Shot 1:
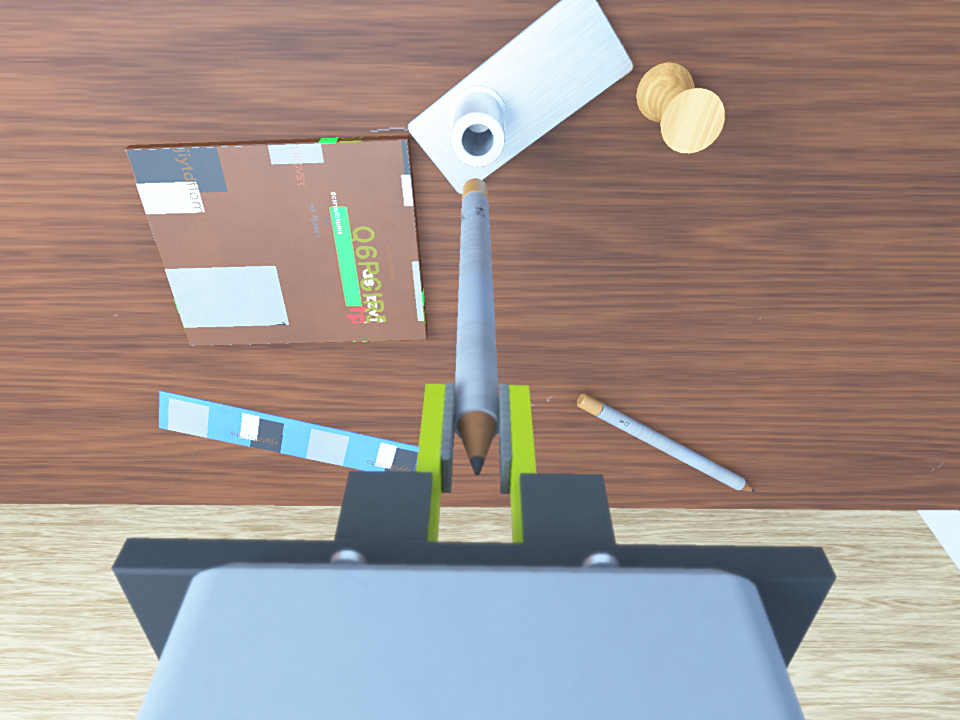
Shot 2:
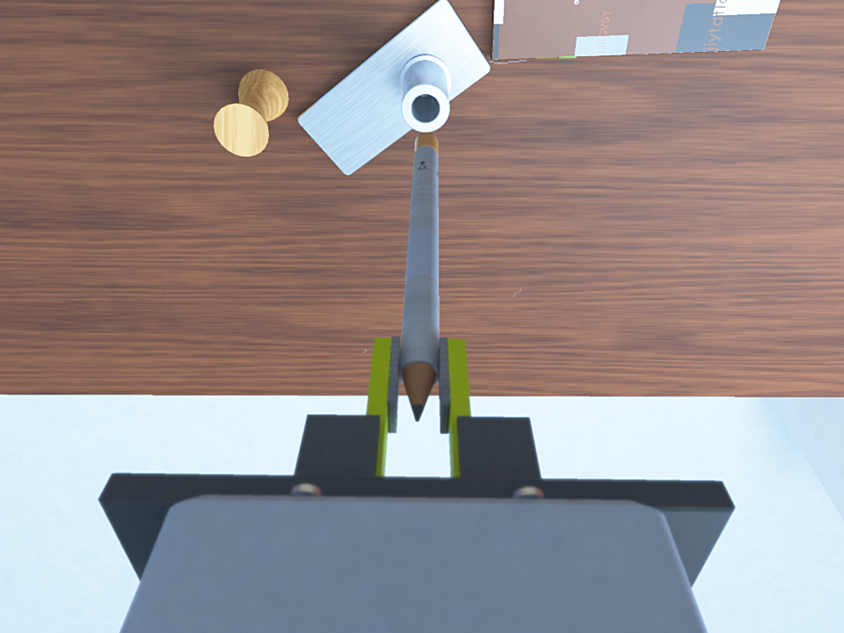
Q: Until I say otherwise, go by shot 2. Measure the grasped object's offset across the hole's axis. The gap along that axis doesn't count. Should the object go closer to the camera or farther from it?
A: Farther
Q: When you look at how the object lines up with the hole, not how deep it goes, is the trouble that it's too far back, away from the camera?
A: No
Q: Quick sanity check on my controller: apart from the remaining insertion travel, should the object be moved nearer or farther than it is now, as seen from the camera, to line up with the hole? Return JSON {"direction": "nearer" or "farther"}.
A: {"direction": "farther"}
